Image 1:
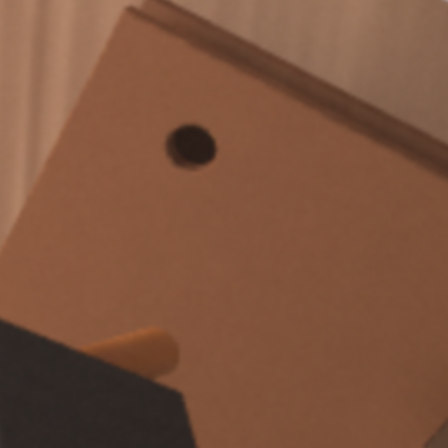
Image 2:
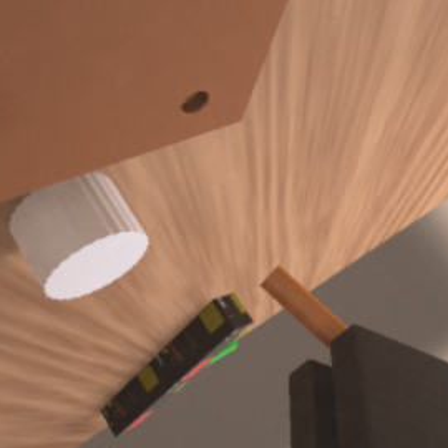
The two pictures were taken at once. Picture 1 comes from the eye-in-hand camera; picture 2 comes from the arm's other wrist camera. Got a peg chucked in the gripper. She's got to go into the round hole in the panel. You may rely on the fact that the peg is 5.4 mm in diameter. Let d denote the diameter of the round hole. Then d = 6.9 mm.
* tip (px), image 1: (156, 351)
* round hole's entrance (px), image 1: (191, 148)
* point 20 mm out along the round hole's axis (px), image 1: (146, 192)
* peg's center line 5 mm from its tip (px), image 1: (132, 359)
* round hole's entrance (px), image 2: (195, 103)
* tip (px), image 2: (269, 274)
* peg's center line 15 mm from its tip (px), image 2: (327, 328)
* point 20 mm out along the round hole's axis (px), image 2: (243, 169)
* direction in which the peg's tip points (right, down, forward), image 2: [-0.74, -0.67, 0.03]
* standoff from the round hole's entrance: 44.8 mm
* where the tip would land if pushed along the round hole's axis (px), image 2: (149, 104)
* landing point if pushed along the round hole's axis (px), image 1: (256, 217)
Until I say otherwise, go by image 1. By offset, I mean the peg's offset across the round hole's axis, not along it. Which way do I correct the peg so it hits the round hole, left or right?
left
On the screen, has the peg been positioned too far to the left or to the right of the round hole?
It has been positioned too far to the right.
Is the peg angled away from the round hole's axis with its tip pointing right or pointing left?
right
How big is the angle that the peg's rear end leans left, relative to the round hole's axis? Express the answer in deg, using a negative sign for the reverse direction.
+14
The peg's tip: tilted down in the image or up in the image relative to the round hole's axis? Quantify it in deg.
down, 11 degrees
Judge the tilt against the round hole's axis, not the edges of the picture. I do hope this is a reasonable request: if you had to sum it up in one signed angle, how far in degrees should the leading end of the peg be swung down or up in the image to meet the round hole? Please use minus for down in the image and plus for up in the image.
+11°
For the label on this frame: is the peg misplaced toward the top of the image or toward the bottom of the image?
Bottom
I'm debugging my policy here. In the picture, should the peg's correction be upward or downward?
Upward
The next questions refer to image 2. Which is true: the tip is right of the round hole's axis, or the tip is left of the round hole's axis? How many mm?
left, 8.2 mm
